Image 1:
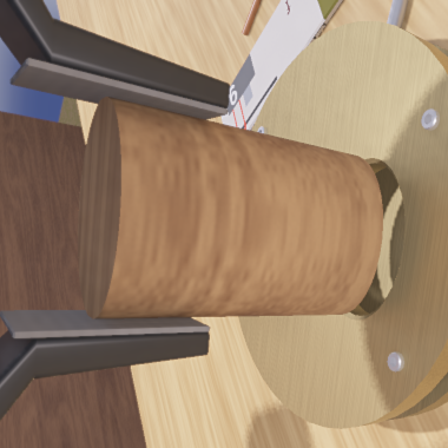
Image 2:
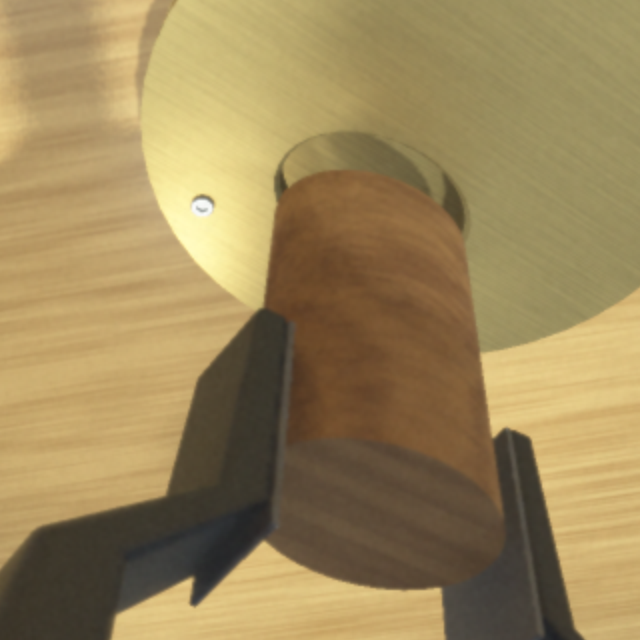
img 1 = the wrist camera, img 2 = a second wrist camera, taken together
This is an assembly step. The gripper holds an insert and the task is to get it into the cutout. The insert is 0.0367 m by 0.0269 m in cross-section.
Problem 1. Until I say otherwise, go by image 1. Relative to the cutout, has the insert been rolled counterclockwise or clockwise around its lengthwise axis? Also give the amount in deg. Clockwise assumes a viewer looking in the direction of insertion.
counterclockwise, 2°

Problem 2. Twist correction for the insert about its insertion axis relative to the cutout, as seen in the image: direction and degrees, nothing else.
clockwise 2°
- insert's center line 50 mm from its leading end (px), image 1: (109, 210)
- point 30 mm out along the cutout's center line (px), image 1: (248, 228)
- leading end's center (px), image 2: (371, 239)
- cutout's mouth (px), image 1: (361, 239)
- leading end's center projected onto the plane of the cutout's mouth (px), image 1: (365, 238)
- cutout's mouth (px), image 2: (373, 206)

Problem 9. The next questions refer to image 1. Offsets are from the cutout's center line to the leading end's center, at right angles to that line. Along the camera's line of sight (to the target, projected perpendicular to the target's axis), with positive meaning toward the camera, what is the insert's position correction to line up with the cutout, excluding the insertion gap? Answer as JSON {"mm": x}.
{"mm": -1.6}

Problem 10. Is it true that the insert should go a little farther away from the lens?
Yes
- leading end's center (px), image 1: (343, 235)
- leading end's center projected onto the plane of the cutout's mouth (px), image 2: (371, 213)
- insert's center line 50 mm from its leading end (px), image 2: (375, 504)

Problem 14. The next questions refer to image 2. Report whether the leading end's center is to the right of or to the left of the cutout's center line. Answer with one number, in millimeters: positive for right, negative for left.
-0.5

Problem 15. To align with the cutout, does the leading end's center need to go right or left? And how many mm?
right, 0.5 mm
